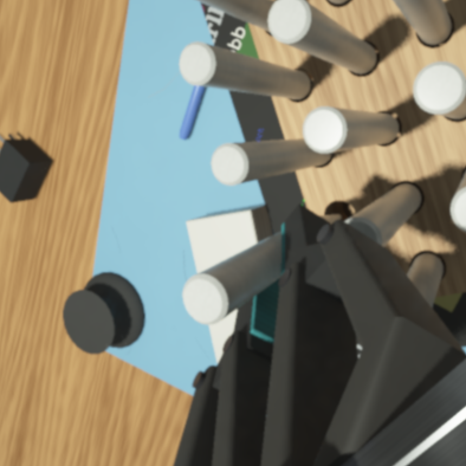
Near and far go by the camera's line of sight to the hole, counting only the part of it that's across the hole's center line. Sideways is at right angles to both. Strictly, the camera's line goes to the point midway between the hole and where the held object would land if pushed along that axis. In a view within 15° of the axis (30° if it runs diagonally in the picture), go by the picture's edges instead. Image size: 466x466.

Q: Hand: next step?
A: It's lined up and straight, so push it straight in.
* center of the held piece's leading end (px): (339, 217)
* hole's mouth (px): (339, 216)
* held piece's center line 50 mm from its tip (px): (295, 243)
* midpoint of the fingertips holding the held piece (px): (286, 247)
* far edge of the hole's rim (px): (326, 224)
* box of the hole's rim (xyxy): [323, 200, 356, 233]
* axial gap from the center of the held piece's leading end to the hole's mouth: 0.2 mm
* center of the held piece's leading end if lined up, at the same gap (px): (339, 216)
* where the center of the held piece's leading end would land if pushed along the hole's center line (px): (339, 217)
